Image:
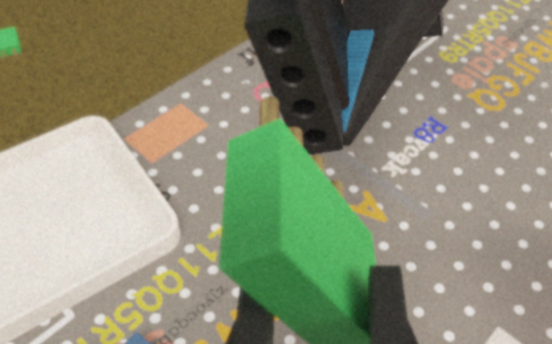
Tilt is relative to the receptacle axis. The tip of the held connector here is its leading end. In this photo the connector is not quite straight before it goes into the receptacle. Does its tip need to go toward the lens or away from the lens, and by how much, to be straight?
Toward the lens, 3°
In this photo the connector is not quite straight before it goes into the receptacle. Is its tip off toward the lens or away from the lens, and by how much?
Away from the lens, 3°
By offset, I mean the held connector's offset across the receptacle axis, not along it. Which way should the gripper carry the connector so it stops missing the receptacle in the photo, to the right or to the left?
It should carry it to the left.
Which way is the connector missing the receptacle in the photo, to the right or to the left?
It's missing it to the right.
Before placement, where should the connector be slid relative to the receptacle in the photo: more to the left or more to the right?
It should be slid more to the left.
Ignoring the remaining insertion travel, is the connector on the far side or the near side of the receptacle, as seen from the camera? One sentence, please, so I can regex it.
It is on the far side.
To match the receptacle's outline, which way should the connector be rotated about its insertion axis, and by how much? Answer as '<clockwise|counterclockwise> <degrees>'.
clockwise 14
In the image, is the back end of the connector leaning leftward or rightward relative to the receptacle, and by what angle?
Rightward, 3°
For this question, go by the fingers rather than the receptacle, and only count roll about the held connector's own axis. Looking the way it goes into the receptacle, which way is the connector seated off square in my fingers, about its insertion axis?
Counterclockwise
